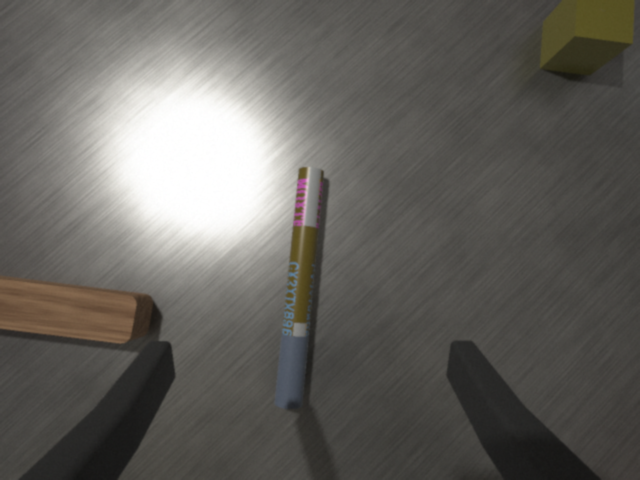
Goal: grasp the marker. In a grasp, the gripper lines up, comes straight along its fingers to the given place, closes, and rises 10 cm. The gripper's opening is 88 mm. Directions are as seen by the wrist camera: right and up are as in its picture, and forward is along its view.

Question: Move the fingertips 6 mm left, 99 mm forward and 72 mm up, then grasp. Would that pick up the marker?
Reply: No.

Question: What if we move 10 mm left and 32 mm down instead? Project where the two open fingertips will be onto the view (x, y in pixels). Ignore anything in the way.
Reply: (142, 460) and (417, 458)

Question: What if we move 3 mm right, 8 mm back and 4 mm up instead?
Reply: (173, 356) and (467, 355)
